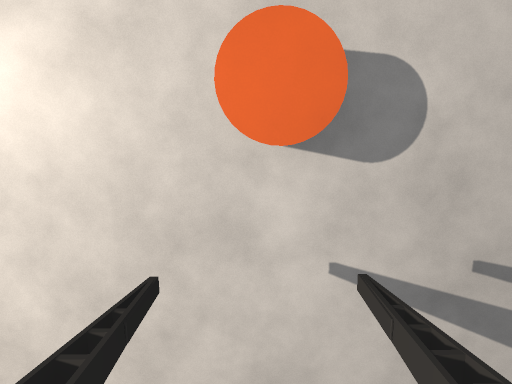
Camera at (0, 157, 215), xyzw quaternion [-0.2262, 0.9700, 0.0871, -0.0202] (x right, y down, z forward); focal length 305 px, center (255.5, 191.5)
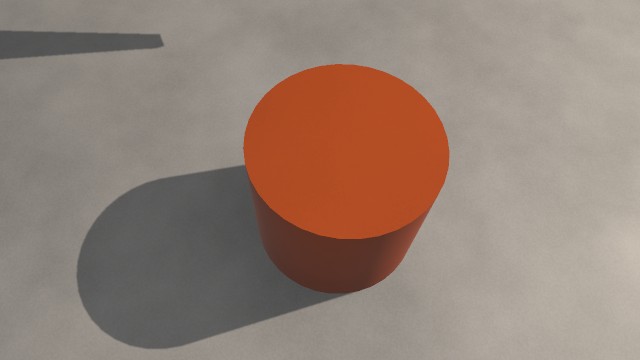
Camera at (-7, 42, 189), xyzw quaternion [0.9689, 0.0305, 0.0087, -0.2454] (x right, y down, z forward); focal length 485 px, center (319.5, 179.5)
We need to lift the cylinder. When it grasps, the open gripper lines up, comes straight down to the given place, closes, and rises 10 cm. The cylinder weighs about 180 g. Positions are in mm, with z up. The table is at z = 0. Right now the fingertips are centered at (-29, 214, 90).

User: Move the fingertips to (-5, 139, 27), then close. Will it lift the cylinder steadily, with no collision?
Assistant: Yes
